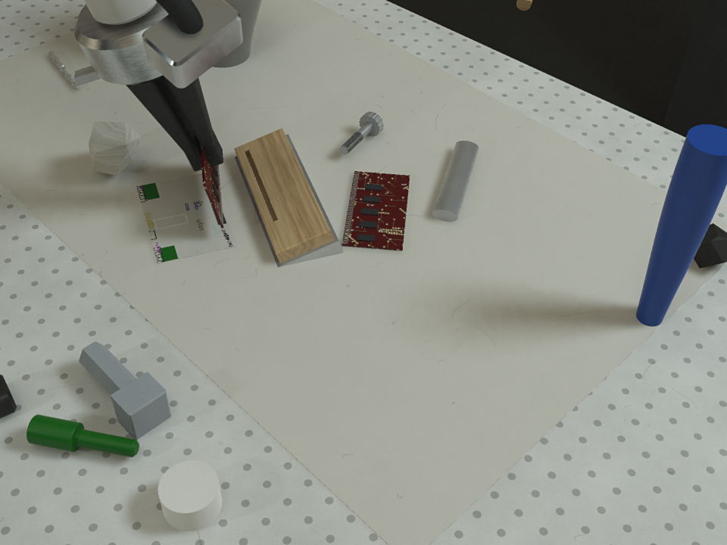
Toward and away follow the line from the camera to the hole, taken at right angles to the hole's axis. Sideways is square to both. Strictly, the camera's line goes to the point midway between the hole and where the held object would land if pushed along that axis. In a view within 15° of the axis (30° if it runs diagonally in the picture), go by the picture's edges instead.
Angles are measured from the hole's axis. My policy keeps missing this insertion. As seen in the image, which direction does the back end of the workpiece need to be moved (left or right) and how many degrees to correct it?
Left, 4 degrees
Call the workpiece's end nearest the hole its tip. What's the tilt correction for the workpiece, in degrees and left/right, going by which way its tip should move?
4° right
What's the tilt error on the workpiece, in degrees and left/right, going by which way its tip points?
4° left
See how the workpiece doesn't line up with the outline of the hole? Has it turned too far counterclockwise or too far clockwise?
clockwise
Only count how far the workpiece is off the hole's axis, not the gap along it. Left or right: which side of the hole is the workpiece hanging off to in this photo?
left
